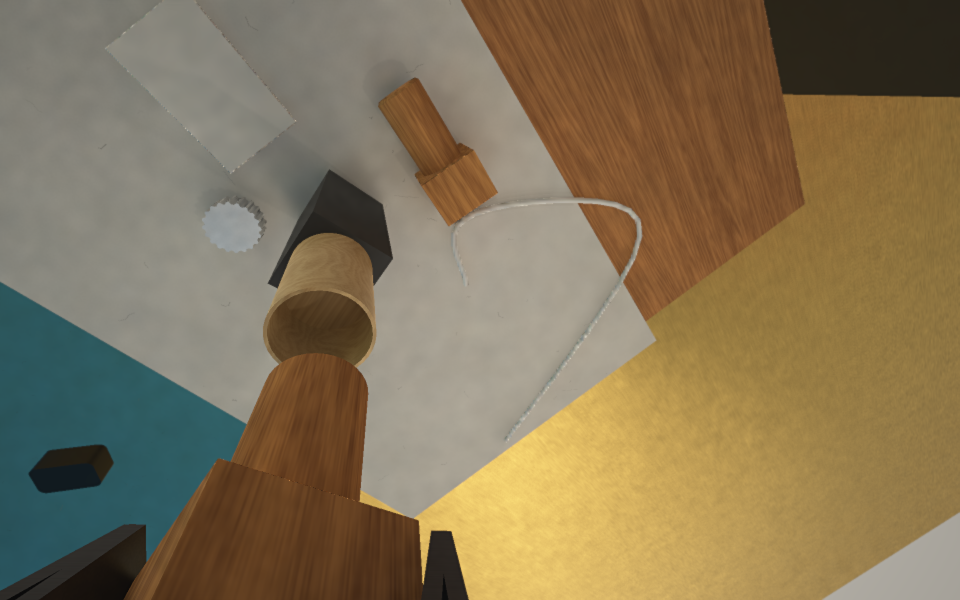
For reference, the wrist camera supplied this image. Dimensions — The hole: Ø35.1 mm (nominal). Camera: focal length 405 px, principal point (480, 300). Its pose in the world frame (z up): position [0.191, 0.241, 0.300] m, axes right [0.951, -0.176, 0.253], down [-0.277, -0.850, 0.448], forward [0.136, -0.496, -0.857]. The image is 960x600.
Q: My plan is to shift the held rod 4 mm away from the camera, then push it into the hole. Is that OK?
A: Not yet. That move goes the wrong way. Tilt the held rod's tail end 4 deg right, pivoting on its tip. Shift the held rod 4 mm toward the camera. Then push it straight in.

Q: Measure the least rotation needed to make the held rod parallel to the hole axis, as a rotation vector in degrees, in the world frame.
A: [1, 4, 0]

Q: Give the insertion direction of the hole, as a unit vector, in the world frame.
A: [0.00, 0.00, -1.00]

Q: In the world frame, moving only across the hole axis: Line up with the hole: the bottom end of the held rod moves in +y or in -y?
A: +y

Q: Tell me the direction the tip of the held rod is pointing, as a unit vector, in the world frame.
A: [0.06, -0.02, -1.00]
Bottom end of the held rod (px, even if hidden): (318, 390)
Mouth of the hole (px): (321, 335)
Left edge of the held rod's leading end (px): (271, 386)
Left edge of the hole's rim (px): (267, 329)
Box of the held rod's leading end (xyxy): [271, 354, 362, 423]
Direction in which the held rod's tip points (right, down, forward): [-0.19, -0.45, 0.87]
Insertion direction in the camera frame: [-0.25, -0.45, 0.86]
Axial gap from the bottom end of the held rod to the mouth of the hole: 25 mm
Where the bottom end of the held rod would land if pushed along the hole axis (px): (324, 345)
